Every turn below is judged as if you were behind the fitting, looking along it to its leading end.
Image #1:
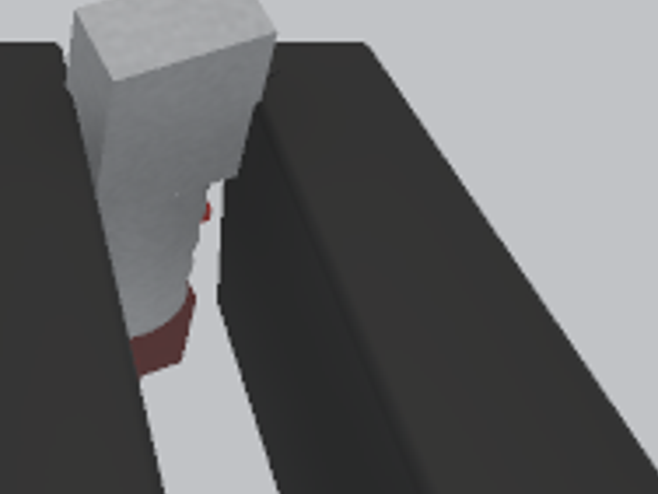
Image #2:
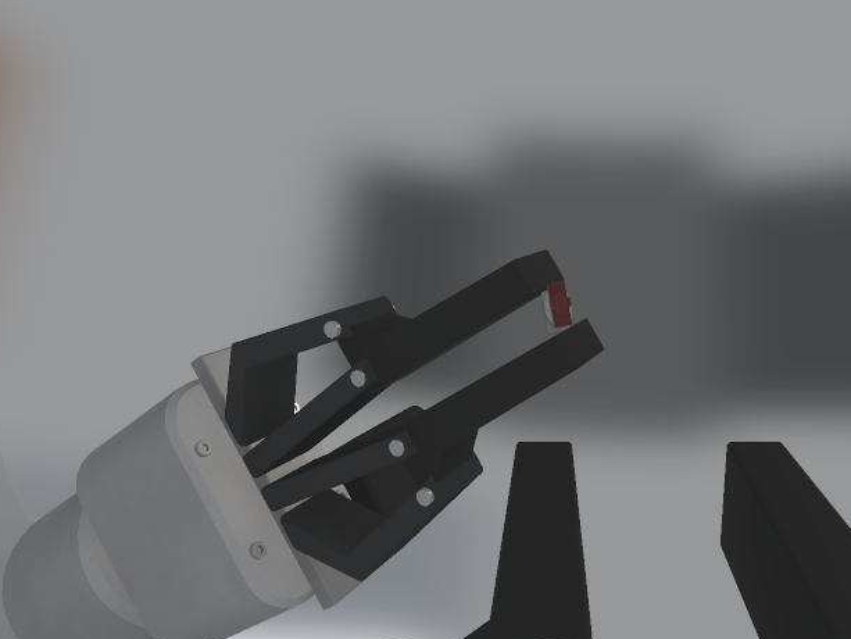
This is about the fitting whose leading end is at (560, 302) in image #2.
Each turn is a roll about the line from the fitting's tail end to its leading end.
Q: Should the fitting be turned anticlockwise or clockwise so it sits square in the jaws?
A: Clockwise

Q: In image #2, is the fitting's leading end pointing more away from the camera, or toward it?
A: Toward

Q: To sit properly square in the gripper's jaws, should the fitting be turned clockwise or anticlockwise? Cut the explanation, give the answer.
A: Clockwise

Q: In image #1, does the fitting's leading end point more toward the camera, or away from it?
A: Away
